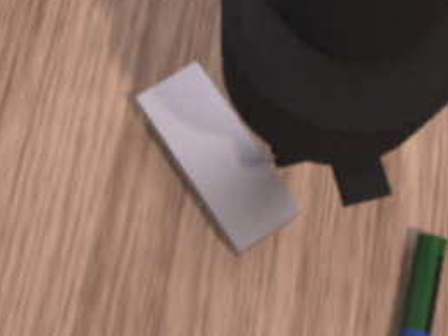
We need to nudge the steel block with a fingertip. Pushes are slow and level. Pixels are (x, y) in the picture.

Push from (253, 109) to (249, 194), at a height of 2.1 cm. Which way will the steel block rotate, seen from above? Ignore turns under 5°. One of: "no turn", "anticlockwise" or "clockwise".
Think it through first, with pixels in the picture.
In the picture, it goes mostly down.
The center of mass is at (217, 161).
The push's line passes right of the center of mass.
Pushing down, right of the center of mass, turns it clockwise.
Answer: clockwise
